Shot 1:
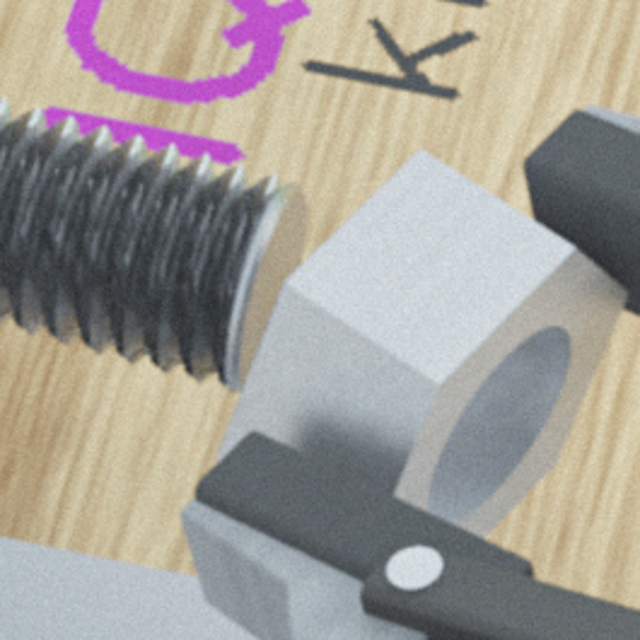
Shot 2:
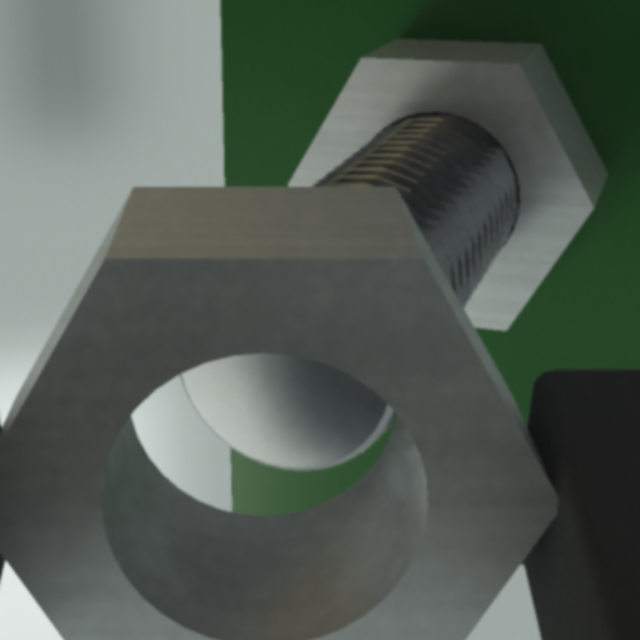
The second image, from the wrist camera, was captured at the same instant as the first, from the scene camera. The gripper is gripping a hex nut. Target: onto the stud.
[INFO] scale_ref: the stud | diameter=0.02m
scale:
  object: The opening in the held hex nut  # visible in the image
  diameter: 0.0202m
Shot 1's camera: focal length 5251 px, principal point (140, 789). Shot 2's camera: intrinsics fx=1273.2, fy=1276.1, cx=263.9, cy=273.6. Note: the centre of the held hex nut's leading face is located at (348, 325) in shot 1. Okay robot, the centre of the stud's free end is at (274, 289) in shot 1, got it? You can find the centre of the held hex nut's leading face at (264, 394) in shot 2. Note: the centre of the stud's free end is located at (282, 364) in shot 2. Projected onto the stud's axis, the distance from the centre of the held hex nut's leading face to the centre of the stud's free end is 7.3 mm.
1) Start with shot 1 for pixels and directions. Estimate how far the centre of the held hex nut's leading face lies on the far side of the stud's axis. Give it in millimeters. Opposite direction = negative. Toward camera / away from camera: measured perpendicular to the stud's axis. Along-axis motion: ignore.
0
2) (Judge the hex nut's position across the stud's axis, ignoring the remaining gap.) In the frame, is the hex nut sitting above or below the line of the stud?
Below
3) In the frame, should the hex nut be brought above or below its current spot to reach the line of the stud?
Above
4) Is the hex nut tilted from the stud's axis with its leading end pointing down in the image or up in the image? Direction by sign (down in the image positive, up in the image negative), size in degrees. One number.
-16
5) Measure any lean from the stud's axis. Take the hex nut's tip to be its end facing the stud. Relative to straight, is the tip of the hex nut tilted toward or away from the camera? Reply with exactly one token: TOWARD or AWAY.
AWAY
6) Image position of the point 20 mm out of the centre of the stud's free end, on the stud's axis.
(489, 350)
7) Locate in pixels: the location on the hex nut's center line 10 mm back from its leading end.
(437, 384)
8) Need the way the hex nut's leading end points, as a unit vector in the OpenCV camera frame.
[-0.76, -0.54, 0.35]
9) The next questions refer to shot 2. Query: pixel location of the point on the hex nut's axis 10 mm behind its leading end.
(264, 455)
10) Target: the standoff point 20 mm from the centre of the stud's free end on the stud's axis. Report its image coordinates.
(182, 473)
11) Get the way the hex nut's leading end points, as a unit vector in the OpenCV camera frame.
[0.00, -0.31, 0.95]
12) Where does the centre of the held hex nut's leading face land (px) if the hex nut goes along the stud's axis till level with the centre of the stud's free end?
(295, 359)
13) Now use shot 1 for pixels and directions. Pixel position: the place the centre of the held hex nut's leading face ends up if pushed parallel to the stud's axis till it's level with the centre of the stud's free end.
(269, 303)
